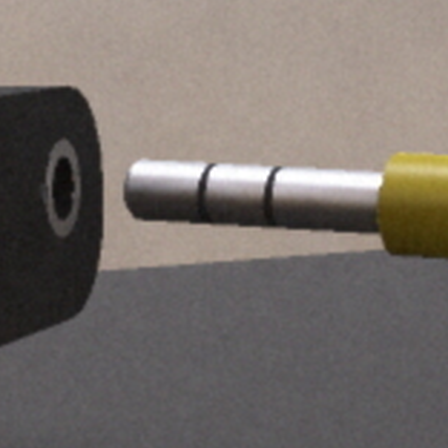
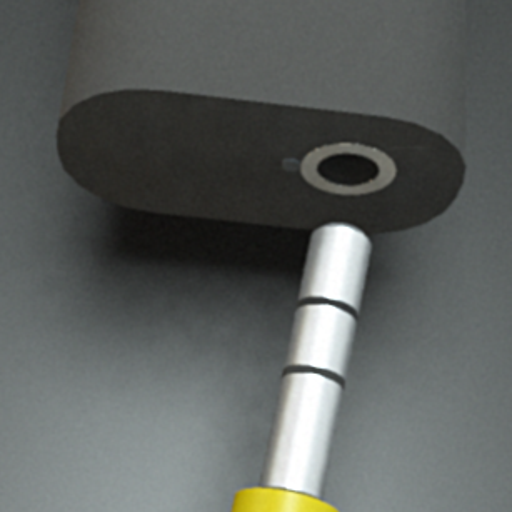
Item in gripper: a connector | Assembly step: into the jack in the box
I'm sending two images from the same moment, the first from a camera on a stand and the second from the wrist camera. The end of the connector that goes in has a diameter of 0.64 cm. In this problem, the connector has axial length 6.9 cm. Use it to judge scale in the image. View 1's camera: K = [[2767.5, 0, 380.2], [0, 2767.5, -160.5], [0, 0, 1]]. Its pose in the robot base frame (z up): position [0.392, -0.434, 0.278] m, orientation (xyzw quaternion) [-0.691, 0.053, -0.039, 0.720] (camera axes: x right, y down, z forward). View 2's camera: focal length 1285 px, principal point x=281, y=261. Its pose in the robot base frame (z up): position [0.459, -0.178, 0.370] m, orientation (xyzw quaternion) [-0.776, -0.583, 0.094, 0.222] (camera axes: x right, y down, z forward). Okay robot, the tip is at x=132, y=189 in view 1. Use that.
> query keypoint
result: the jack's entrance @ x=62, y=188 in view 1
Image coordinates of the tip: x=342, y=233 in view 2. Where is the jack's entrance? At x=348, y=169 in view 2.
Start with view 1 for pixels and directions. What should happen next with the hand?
Tilt the connector's back end 3° up in the image and 7° away from the camera, pivoting on its tip. Then guide it straight in.
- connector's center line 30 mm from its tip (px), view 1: x=396, y=204
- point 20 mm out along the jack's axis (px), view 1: x=242, y=188
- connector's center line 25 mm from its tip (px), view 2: x=297, y=457
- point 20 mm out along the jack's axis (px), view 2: x=340, y=337
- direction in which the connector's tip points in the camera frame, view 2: [0.20, -0.88, 0.43]
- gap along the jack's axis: 0.008 m
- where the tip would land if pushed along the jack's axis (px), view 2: x=345, y=169
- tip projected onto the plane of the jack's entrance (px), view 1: x=62, y=189
